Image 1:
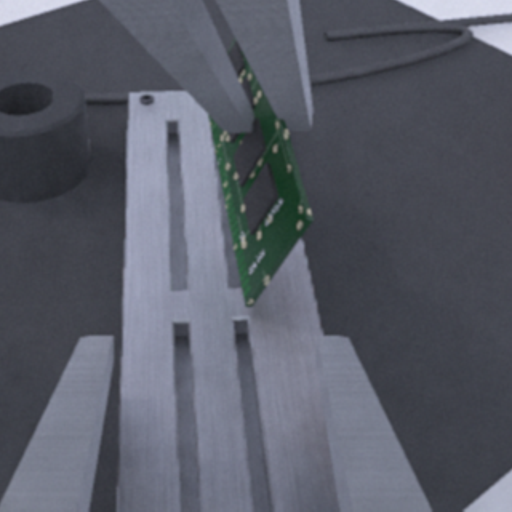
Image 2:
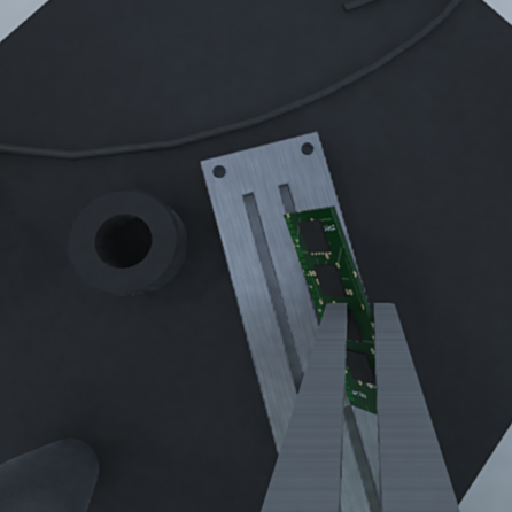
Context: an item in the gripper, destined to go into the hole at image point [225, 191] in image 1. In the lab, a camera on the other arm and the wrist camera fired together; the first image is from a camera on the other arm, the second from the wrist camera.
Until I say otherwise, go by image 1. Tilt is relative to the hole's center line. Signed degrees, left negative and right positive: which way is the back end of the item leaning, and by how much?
+22°
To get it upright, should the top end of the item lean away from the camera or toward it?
away
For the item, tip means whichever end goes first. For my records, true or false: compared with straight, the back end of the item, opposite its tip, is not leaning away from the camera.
True
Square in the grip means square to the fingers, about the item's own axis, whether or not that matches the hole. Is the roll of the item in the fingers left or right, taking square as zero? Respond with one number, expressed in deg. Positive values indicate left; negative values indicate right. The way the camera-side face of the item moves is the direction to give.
-23
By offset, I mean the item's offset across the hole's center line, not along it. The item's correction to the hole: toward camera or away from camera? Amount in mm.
Away from camera, 9.8 mm.
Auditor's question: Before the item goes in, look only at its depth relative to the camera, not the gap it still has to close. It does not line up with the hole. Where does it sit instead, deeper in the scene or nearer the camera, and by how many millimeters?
Nearer the camera, 9.8 mm
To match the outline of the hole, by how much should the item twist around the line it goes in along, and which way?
Clockwise, 6°.
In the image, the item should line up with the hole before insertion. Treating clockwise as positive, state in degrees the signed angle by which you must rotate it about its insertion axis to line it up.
+6°
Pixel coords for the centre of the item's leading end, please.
(225, 191)
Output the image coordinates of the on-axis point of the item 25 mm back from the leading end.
(267, 118)
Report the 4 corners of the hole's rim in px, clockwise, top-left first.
(210, 118), (222, 117), (243, 286), (229, 287)
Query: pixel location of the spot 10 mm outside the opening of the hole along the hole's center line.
(225, 160)
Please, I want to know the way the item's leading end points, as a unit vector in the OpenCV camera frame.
[-0.38, 0.69, 0.61]
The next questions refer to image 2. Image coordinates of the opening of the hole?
(310, 279)
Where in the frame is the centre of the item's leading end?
(318, 309)
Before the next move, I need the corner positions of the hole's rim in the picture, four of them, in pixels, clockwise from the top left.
(278, 185), (287, 183), (343, 377), (334, 380)
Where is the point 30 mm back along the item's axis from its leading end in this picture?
(370, 317)
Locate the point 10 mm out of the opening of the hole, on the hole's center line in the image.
(313, 279)
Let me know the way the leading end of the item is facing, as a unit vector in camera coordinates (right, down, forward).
[-0.55, 0.13, 0.82]
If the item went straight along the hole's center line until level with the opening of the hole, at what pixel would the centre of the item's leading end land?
(316, 308)
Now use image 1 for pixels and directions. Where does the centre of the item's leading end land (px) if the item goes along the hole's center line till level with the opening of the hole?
(224, 216)
